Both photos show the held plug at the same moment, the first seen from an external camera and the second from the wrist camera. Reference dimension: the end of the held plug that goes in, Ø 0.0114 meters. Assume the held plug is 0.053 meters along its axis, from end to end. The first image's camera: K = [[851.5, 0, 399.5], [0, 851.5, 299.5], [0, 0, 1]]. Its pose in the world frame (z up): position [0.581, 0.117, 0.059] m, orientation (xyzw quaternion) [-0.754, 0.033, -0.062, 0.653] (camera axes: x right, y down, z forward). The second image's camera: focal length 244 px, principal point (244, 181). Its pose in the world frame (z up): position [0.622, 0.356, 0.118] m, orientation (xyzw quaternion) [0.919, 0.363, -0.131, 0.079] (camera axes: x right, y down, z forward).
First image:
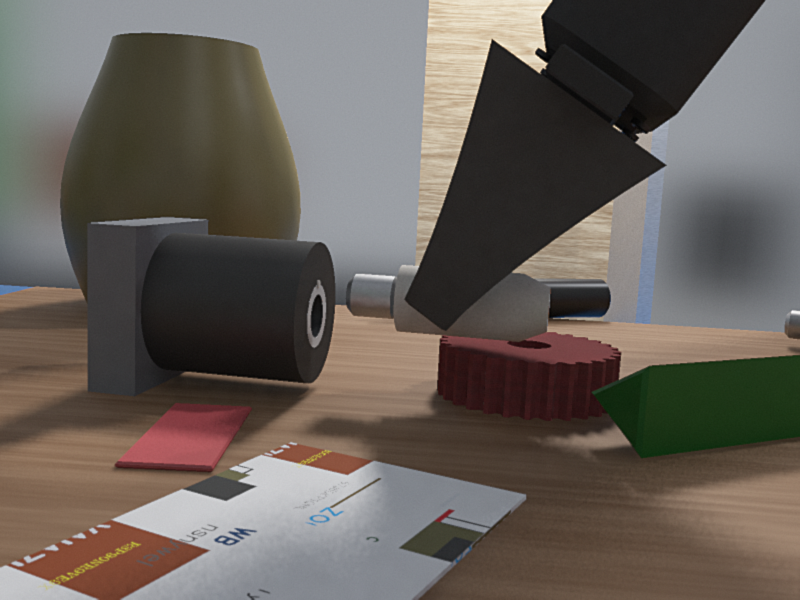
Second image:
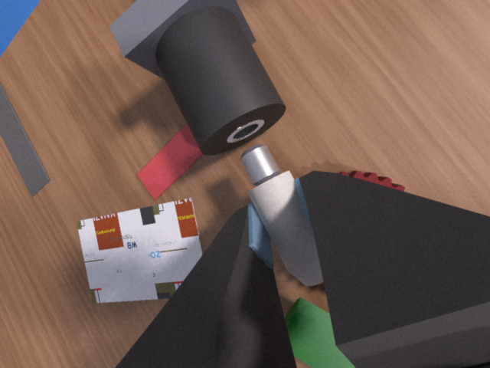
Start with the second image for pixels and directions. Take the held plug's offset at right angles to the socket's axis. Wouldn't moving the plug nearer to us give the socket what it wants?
No

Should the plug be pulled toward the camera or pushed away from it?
pushed

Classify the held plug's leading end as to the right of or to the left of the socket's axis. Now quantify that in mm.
left, 1.3 mm

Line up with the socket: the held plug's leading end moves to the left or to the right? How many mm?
right, 1.3 mm

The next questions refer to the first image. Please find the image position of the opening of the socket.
(316, 315)

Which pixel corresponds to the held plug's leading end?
(349, 294)

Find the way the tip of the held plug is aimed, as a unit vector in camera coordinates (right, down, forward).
[-0.98, -0.08, 0.19]

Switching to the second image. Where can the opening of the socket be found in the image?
(245, 131)

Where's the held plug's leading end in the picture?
(251, 149)

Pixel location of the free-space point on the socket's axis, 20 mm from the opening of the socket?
(268, 174)

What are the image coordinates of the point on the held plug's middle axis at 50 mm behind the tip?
(314, 269)

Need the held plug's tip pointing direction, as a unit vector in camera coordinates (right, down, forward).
[-0.46, -0.88, 0.10]

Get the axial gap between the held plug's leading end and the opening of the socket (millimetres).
8.9 mm

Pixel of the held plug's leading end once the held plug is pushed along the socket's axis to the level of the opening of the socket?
(240, 129)

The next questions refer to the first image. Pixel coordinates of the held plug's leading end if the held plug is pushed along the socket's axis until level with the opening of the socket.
(317, 291)

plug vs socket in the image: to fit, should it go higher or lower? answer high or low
low
